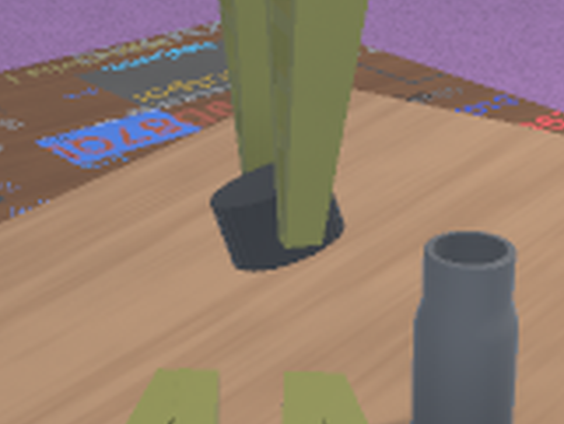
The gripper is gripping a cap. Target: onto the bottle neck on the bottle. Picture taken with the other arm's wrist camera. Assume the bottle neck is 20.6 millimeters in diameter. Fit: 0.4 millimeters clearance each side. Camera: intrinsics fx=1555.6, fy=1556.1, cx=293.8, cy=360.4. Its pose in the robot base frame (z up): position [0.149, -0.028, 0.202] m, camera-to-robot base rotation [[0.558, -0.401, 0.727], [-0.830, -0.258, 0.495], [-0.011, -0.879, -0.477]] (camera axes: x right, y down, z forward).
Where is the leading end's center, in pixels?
[289, 244]
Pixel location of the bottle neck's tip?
[469, 248]
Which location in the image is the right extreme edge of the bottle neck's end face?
[514, 249]
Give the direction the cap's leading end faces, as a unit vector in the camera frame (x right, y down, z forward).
[0.32, 0.87, 0.38]
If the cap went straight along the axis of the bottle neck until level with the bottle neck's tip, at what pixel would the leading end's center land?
[289, 266]
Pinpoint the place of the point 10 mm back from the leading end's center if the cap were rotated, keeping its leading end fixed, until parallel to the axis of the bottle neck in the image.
[288, 201]
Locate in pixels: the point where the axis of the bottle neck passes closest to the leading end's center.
[470, 226]
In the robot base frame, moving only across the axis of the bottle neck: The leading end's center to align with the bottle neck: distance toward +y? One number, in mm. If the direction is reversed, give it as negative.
-28.4
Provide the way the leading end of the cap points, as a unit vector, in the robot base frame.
[0.11, -0.30, -0.95]
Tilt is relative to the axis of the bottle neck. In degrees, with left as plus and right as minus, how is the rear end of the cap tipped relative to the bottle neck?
+19°
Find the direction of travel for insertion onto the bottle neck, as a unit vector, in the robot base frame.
[0.00, 0.00, -1.00]
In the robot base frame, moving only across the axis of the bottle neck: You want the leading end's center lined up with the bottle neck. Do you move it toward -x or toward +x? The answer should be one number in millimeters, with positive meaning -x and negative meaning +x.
-29.6
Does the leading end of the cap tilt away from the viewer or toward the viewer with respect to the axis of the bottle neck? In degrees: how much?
Toward, 4°
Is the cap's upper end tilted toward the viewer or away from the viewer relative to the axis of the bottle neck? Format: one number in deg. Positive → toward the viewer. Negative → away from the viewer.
-4
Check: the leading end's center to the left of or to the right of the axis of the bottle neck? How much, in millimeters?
Left, 39.5 mm
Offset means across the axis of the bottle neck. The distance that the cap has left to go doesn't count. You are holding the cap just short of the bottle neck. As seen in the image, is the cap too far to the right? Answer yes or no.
No
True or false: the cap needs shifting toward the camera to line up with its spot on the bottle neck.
False
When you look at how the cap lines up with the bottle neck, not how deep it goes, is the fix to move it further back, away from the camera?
Yes
